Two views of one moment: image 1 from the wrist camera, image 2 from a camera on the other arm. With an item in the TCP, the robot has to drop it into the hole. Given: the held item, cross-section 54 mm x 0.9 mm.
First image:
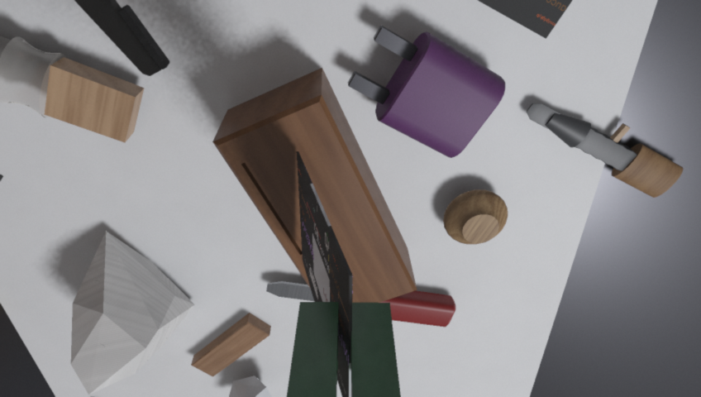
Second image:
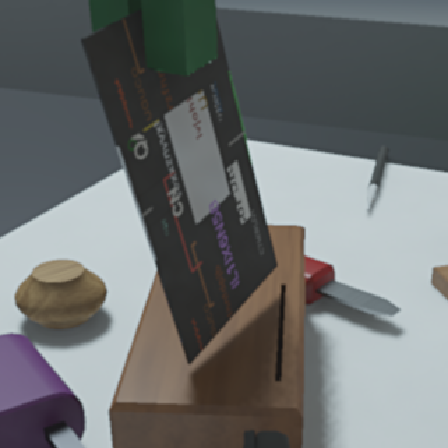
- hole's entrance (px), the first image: (274, 211)
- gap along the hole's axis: 4.6 mm
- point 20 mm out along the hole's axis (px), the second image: (282, 266)
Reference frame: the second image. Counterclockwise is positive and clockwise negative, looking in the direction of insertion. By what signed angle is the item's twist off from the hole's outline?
-24°
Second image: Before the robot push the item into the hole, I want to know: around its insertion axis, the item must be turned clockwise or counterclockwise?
Counterclockwise
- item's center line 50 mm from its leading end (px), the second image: (190, 148)
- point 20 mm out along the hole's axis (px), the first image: (269, 239)
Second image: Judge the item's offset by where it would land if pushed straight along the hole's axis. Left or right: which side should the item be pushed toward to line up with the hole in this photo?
right
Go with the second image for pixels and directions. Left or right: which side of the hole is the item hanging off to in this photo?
left
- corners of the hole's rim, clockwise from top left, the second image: (280, 284), (286, 285), (281, 380), (274, 380)
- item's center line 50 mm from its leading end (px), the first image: (324, 277)
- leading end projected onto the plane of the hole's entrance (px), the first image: (301, 203)
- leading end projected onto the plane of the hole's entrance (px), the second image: (236, 325)
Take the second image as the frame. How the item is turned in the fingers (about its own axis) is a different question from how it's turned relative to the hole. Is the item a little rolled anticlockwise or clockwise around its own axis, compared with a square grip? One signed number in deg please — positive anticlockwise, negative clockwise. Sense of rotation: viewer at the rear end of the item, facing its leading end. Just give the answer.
1
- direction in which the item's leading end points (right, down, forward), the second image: [0.22, 0.83, 0.50]
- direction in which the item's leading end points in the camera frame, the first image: [-0.26, -0.44, 0.86]
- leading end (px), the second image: (236, 311)
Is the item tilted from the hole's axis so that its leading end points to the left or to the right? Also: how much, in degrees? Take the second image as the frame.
right, 14°
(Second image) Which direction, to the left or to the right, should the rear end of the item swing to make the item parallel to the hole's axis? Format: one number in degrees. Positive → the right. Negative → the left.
14
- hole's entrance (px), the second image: (281, 328)
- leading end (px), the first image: (300, 209)
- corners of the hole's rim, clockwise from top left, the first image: (241, 165), (245, 163), (302, 253), (299, 254)
